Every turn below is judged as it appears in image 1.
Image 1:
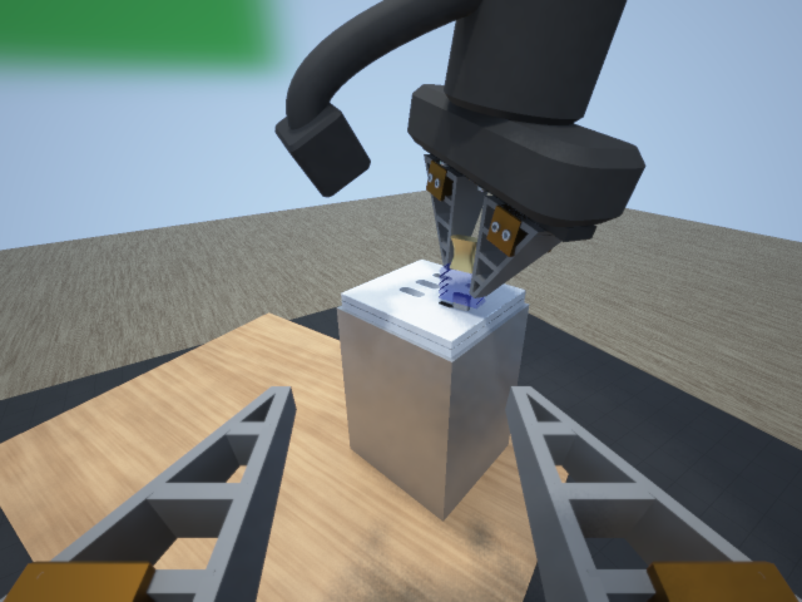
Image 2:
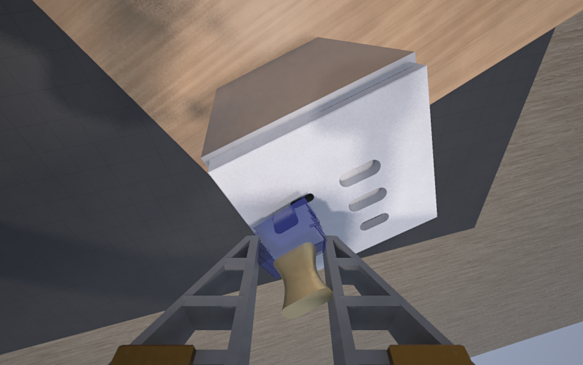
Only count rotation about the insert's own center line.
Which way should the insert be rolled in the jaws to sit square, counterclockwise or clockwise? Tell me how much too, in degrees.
clockwise, 30°
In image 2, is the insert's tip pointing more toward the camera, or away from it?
away
